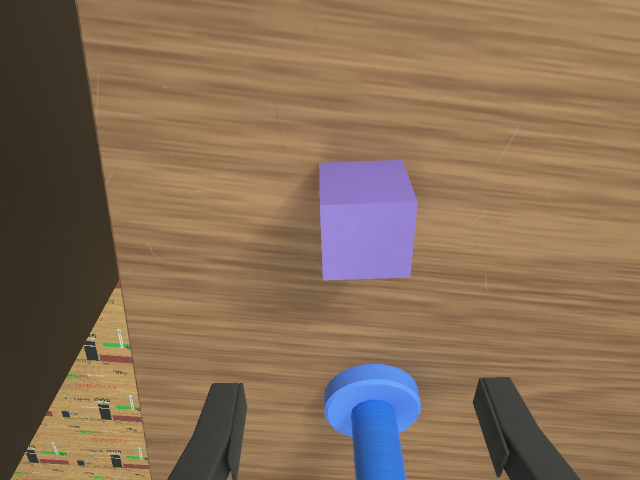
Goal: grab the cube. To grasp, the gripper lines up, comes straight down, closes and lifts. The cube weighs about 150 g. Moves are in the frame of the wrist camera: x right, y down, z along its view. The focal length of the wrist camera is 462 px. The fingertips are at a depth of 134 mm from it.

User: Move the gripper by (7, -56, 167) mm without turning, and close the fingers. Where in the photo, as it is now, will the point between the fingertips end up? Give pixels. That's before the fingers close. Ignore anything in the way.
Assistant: (348, 222)

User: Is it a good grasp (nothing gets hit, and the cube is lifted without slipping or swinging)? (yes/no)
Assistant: no

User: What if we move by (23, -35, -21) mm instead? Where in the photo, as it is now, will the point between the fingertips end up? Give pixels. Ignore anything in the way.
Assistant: (462, 278)

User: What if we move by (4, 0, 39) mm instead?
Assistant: (362, 358)

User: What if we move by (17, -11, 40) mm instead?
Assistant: (396, 329)

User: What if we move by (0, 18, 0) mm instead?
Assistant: (360, 453)
